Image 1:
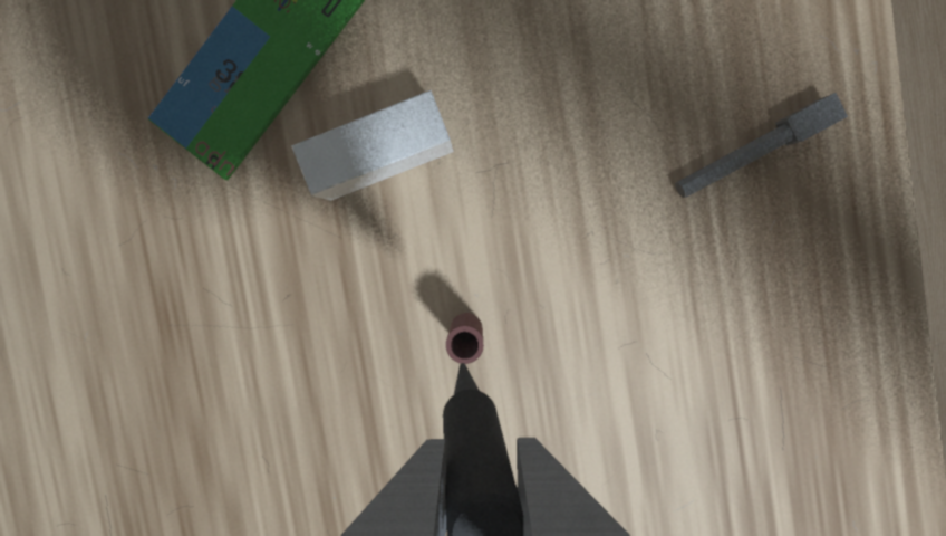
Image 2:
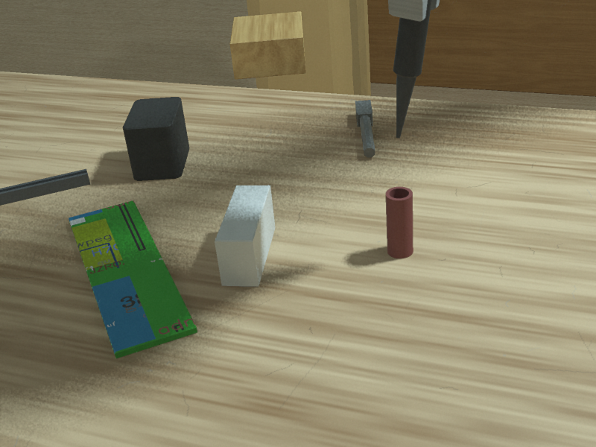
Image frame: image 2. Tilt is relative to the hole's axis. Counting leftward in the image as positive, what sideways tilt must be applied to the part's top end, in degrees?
8°
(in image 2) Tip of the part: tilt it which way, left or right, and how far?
8° to the right
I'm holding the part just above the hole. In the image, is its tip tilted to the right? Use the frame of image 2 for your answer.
No
